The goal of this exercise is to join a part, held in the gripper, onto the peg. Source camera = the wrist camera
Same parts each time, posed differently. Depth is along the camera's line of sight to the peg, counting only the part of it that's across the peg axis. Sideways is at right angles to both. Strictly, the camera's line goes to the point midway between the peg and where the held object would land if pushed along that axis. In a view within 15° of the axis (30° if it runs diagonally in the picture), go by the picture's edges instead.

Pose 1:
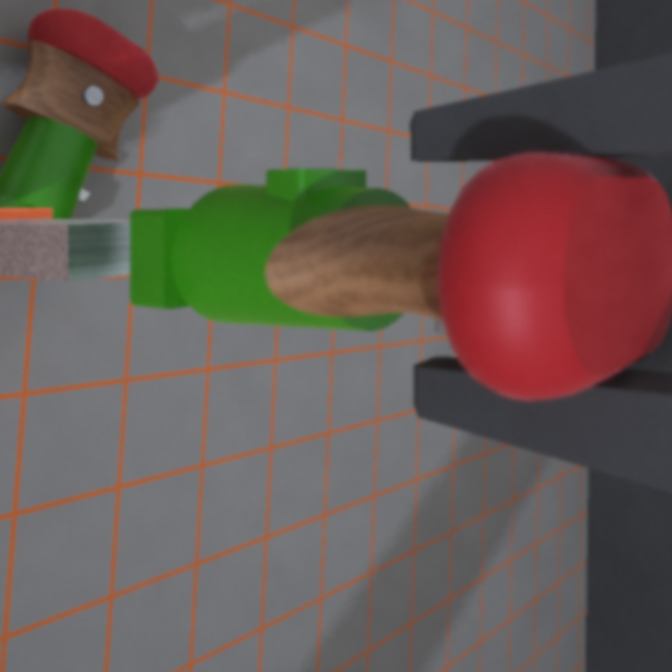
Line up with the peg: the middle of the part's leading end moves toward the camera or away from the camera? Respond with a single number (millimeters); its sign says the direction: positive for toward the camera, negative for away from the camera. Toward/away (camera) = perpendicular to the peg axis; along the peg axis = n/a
0

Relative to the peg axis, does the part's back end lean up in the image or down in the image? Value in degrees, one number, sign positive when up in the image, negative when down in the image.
0

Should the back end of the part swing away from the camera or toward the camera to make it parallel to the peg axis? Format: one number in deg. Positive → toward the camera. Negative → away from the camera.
0

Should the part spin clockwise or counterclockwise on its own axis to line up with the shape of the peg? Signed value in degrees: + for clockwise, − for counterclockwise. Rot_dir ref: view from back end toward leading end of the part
0

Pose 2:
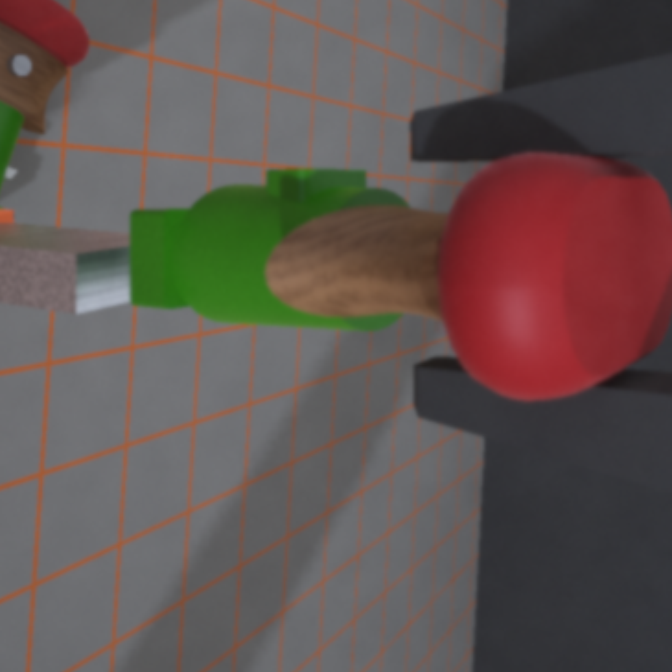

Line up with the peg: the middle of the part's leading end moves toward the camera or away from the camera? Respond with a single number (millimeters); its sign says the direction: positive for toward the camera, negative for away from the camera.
2

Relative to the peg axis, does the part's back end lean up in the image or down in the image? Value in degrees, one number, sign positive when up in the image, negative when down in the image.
2

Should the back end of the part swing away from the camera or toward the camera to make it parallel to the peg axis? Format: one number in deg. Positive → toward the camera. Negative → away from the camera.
-9

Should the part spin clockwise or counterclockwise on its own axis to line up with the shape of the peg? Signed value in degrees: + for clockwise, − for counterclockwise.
-3

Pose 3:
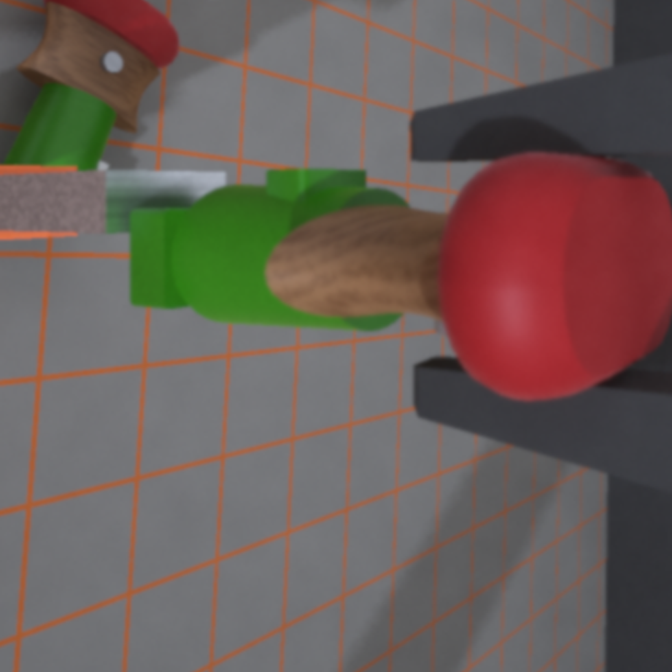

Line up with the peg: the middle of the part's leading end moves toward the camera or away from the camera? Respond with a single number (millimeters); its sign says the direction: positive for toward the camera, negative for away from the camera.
7

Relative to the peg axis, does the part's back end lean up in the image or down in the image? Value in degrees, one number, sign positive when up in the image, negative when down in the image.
0

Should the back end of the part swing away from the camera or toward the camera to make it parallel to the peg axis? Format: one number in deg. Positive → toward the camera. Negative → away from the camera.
0

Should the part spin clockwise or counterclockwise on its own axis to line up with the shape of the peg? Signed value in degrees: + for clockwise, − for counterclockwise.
0

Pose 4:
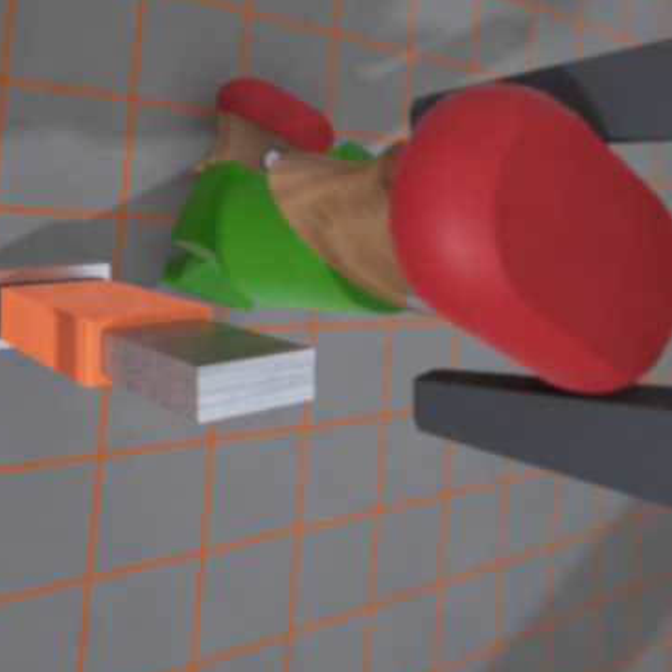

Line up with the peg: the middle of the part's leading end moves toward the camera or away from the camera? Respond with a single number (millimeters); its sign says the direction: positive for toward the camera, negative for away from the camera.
-10

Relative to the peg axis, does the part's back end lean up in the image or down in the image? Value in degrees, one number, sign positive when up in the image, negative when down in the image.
2

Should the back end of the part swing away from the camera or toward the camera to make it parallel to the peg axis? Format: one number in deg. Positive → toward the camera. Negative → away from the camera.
1

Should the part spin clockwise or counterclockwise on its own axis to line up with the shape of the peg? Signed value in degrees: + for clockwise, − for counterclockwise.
-29

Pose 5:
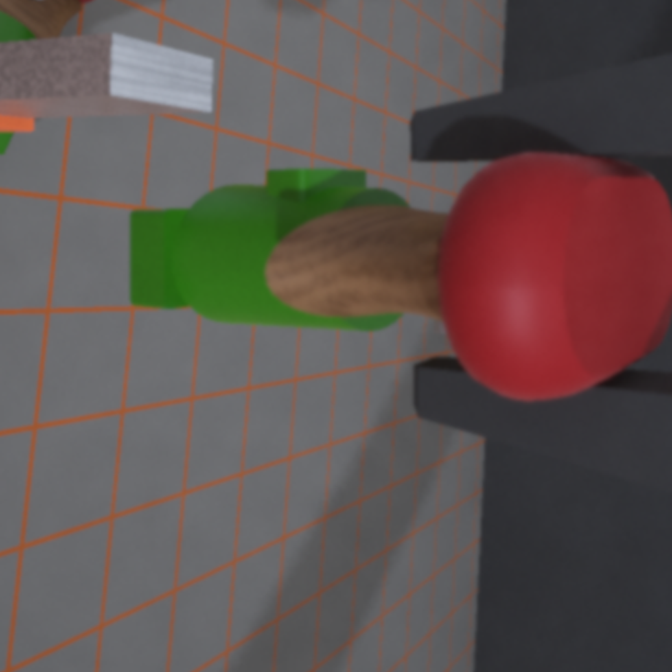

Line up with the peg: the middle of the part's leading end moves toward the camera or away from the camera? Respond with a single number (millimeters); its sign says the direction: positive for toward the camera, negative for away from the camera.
3

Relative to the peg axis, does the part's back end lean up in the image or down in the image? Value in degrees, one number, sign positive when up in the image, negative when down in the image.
2

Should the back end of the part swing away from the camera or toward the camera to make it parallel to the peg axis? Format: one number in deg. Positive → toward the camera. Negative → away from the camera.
-9

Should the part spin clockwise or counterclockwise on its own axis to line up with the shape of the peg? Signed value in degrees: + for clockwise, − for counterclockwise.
2

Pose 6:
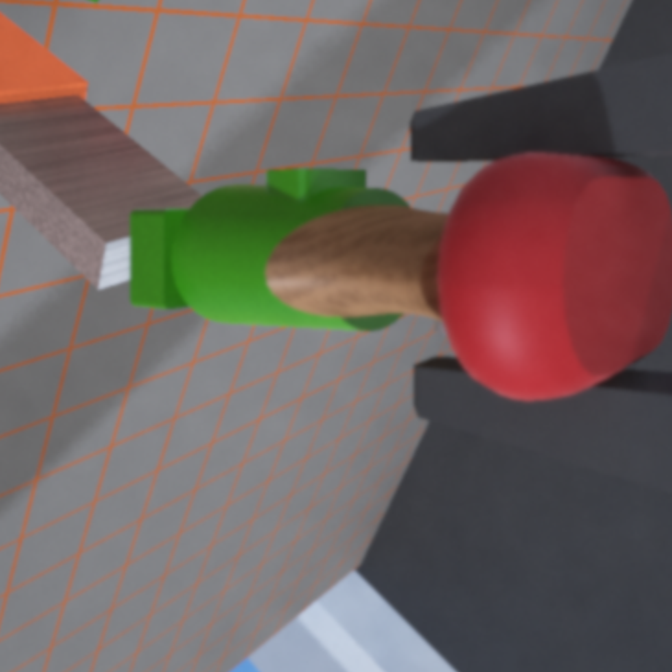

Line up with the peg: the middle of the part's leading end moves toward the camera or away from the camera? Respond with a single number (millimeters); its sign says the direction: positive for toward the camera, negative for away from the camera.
-4

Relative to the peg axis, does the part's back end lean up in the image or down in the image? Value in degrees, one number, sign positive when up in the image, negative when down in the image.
24

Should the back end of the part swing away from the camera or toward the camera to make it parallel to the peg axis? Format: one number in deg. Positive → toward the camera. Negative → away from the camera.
-22

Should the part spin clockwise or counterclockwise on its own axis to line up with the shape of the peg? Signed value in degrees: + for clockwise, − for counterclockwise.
-12

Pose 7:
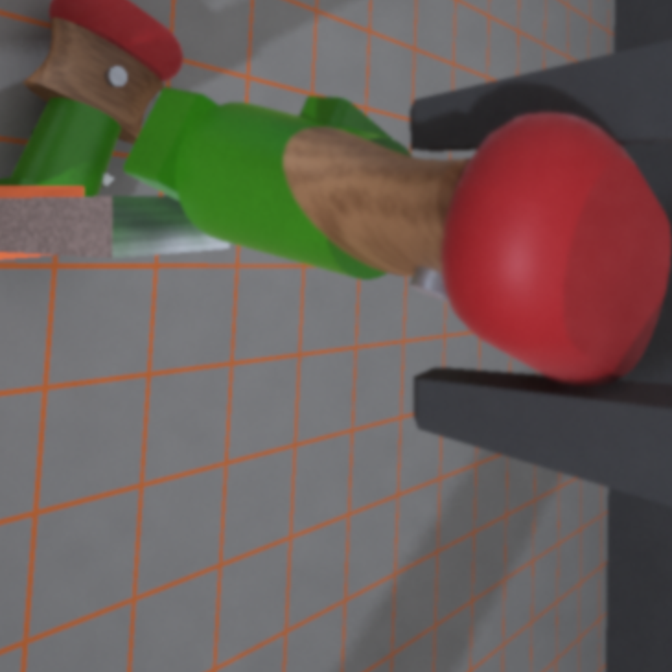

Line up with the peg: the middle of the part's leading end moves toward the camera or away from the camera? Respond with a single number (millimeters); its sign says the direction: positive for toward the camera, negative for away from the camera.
3

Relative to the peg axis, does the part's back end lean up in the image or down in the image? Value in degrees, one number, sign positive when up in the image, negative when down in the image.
-12

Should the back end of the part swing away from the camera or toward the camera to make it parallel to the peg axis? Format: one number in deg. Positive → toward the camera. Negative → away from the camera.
1

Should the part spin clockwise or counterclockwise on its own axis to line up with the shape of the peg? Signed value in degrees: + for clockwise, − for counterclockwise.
-23

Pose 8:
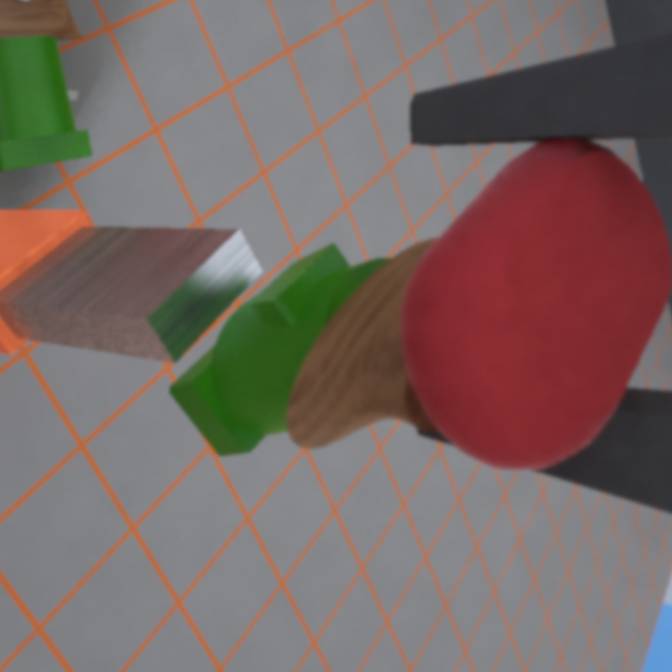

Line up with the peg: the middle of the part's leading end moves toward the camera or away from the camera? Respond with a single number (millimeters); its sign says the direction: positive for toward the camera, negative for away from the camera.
10

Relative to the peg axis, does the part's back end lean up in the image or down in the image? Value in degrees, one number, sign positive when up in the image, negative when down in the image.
13

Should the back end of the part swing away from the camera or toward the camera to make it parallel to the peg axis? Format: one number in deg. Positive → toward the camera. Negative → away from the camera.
-14

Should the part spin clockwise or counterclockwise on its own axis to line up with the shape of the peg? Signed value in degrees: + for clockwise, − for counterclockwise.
-5
